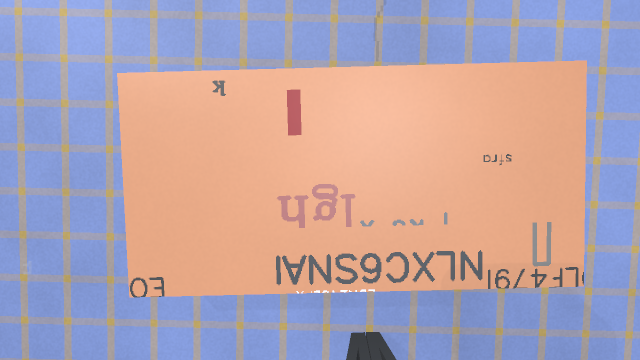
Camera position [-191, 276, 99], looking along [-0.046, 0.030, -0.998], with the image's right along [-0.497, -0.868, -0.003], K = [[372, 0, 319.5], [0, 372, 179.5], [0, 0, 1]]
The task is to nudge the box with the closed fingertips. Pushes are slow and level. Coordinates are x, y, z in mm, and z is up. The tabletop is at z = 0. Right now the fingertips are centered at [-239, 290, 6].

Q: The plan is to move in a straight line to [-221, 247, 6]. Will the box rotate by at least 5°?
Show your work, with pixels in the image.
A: The push goes from [365, 348] to [480, 205].
In the image, it goes mostly up.
The center of mass is at [349, 178].
The push's line passes right of the center of mass.
Pushing up, right of the center of mass, turns it counterclockwise.
Answer: Yes.

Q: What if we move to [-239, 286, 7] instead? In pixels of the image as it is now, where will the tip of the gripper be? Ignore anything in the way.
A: [380, 341]
